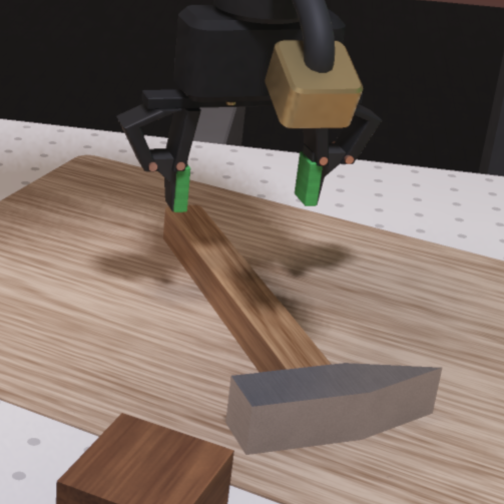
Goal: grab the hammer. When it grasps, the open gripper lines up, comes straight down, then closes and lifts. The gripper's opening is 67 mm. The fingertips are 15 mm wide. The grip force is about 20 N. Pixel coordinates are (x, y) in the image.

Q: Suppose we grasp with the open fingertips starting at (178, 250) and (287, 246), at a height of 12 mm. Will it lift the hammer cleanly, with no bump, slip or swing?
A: No
